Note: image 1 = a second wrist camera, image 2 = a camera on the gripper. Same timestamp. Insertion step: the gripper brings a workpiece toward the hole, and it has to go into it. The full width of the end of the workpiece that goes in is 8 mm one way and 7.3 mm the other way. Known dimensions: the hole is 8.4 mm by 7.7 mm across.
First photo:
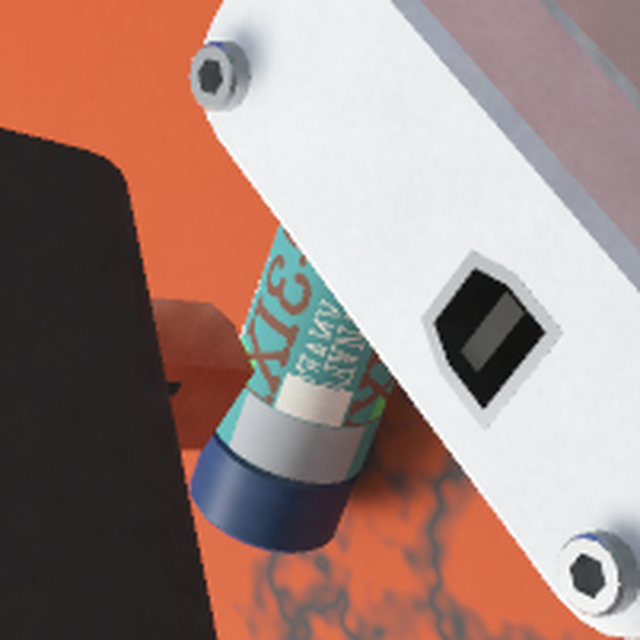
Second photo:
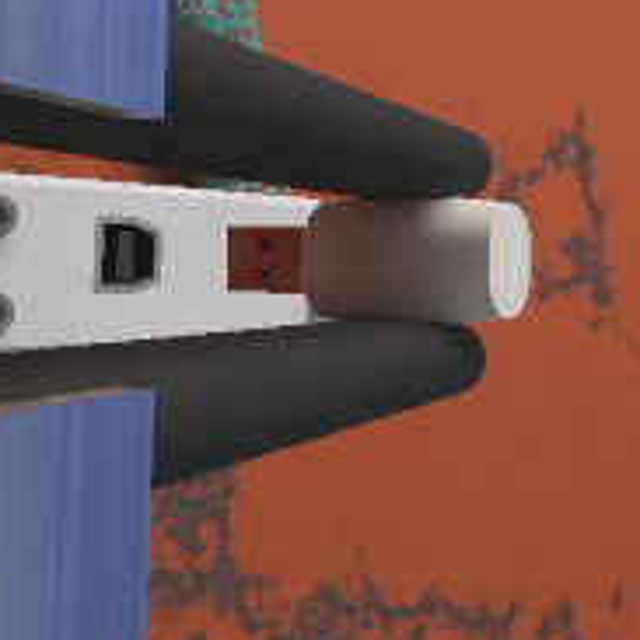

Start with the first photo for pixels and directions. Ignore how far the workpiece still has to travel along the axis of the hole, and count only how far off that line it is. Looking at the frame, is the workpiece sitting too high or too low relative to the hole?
Too low

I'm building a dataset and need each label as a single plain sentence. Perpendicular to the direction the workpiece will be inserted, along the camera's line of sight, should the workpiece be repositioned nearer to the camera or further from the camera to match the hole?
It should be repositioned further from the camera.

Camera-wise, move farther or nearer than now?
Farther

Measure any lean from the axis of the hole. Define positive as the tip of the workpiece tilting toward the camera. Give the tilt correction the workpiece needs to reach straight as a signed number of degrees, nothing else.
-9

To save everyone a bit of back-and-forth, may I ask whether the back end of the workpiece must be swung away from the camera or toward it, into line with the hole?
Toward

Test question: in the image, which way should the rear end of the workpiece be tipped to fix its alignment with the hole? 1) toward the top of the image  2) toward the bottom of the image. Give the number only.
2

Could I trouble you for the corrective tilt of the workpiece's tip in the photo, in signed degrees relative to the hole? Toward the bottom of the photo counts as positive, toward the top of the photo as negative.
-9°
